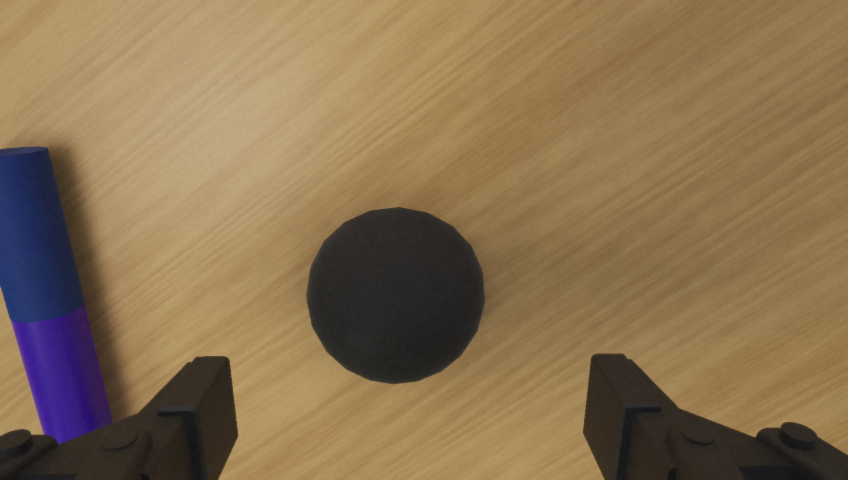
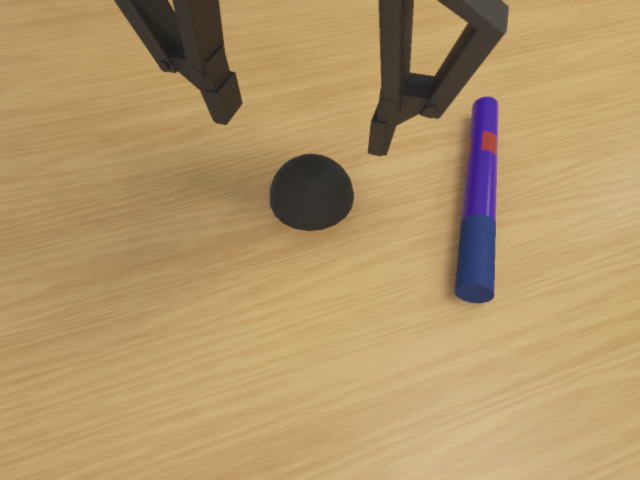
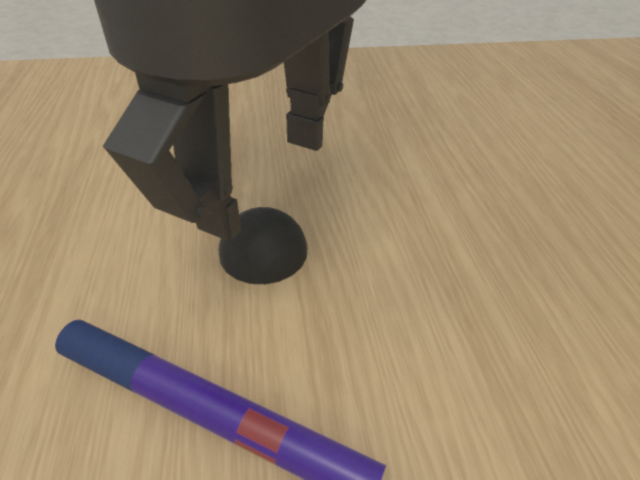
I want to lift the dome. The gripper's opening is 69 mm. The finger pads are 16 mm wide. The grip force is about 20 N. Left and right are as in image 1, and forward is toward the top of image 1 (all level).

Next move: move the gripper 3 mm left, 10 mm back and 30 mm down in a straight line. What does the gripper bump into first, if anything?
Nothing
